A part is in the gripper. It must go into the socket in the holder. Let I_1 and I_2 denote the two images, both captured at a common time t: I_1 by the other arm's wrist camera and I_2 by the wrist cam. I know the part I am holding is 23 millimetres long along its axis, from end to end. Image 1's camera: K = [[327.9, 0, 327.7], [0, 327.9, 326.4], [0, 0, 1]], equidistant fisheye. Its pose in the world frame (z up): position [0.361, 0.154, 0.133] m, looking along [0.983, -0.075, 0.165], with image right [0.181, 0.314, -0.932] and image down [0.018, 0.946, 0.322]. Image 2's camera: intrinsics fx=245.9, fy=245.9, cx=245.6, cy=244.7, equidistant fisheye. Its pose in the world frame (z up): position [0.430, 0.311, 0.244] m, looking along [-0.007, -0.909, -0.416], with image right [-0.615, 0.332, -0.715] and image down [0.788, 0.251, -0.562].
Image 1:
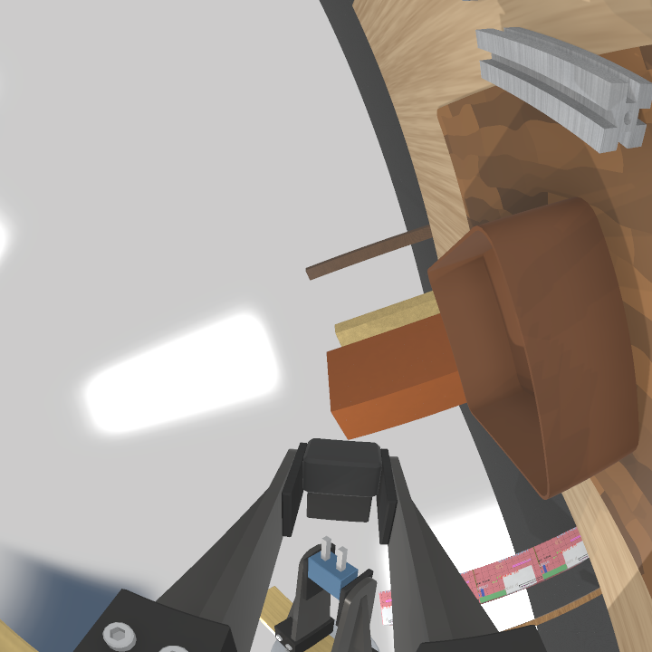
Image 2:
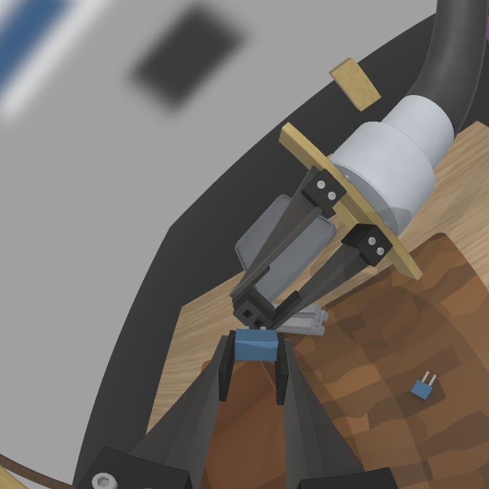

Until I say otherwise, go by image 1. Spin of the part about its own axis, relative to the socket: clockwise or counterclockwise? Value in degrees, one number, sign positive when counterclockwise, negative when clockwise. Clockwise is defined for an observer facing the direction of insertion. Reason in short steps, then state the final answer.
Across its tip, its midline runs from [324, 537] to [345, 550]
Matched to the socket, that would run from [319, 542] to [349, 544]
So it's rolled about 41° counterclockwise
Answer: +41
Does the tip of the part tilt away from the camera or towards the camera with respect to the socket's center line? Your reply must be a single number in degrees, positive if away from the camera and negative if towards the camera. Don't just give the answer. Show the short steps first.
Tip at [334, 543]
20 mm back along its center line: [331, 579]
If it were straight, that would be at [331, 576]
The difference has a component of 2.8 px towards the camera
At about 1.87 px/mm, that's 2.8 / 1.87 = 1.5 mm
Its tail end leans asin(1.5 / 20) = 4° that way, so its tip points away from the camera
Answer: +4
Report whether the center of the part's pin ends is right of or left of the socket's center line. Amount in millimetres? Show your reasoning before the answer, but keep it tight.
Tip at [334, 543], socket at [338, 509]
Gap along the axis ≈ 14.9 mm
Pushed straight in, it lands at [337, 514]
Its miss has a component of 0.7 px left
Scale that way ≈ 3.03 px/mm
Offset = 0.7 / 3.03 = 0.2 mm
Answer: 0.2 mm left
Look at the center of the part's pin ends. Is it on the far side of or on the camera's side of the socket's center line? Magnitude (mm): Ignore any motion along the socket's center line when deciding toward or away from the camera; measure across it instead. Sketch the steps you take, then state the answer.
Image 1: tip at [334, 543], socket at [338, 509]
Image 2: tip at [254, 328], socket at [253, 319]
Let g be the gap along the axis, d the offset away from image 1's camera, and s the offset to the right in image 1
s ≈ -0.2 mm
In image 1 it looks 12.8 mm out along the axis: 0.76 g - 0.64 d = 12.8
In image 2 it looks 4.5 mm out along the axis: 0.42 g + 0.71 d + 0.57 s = 4.5
Solving: g = 14.9 mm, d = -2.3 mm
Answer: 2.3 mm to the camera's side
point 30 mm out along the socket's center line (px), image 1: [332, 565]
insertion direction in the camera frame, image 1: [0.05, -0.99, -0.14]
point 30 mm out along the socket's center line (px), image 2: [249, 347]
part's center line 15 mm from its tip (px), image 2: [255, 343]
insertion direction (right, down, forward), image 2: [0.07, -0.13, 0.99]
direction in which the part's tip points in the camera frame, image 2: [0.01, -0.09, 1.00]
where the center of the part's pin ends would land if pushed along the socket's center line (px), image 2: [255, 316]
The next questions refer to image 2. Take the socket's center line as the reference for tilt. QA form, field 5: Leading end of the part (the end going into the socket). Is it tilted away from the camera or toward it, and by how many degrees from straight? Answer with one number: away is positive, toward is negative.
3°
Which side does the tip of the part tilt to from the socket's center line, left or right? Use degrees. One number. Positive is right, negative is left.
-3
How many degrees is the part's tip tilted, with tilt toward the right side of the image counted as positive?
-3°
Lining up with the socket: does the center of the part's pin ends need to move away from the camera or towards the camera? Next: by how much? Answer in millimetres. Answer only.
1.9 mm away
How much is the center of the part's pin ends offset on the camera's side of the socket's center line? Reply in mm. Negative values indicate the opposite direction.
+1.9
